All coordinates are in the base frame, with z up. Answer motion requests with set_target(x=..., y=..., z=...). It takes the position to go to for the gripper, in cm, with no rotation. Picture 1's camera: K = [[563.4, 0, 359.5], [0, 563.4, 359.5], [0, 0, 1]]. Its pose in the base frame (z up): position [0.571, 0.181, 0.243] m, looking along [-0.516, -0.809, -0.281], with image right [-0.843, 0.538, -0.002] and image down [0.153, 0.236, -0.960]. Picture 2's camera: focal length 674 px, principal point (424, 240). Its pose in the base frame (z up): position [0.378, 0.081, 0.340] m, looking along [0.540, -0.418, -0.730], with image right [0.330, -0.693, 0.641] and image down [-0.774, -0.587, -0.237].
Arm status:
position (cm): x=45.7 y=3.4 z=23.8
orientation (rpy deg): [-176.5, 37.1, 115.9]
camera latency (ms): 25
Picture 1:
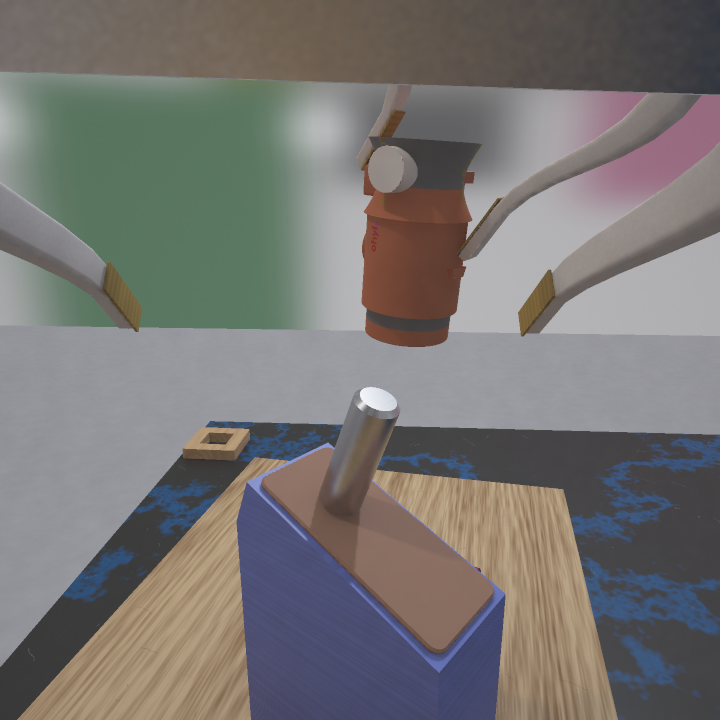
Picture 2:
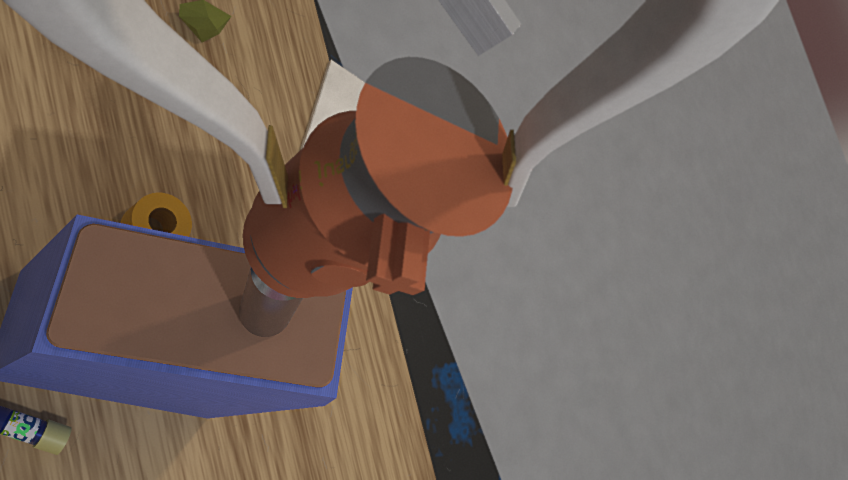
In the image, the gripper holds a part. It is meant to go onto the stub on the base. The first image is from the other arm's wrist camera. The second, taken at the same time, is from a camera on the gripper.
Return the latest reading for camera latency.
25 ms
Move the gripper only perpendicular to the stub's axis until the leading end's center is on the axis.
set_target(x=45.9, y=3.5, z=23.8)
